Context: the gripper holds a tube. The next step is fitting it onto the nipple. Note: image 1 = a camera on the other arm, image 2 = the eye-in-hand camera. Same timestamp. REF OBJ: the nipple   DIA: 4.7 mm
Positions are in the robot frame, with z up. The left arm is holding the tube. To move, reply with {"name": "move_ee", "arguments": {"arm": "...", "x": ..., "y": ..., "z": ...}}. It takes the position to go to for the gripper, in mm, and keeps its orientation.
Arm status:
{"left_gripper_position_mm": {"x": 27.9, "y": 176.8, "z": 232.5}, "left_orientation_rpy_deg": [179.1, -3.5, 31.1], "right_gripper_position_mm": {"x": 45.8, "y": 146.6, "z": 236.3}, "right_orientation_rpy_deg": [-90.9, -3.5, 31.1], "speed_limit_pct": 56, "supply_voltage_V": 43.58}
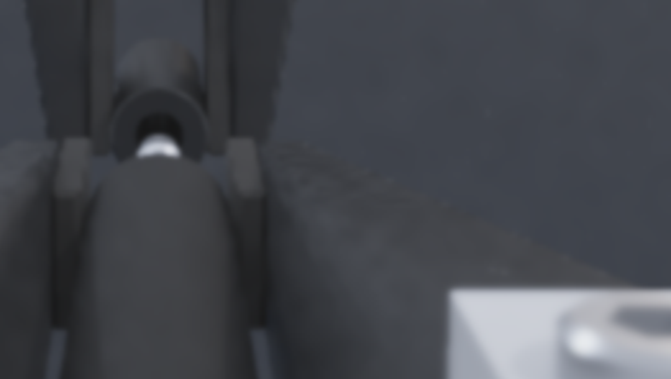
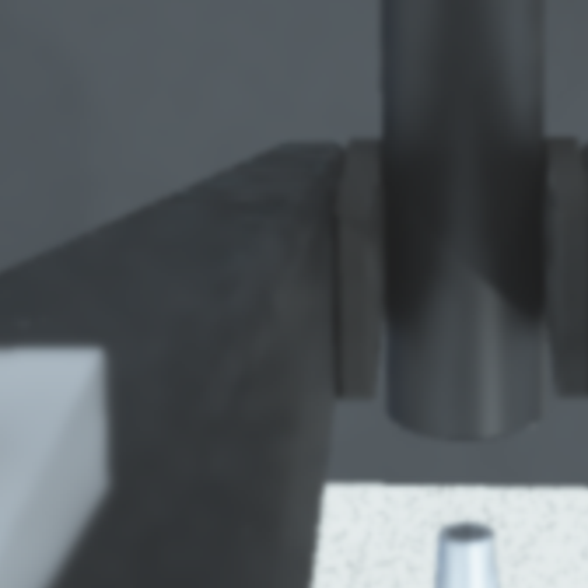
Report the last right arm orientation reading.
[-90.9, -3.5, 31.1]

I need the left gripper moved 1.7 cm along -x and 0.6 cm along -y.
{"name": "move_ee", "arguments": {"arm": "left", "x": 10.9, "y": 170.8, "z": 232.5}}
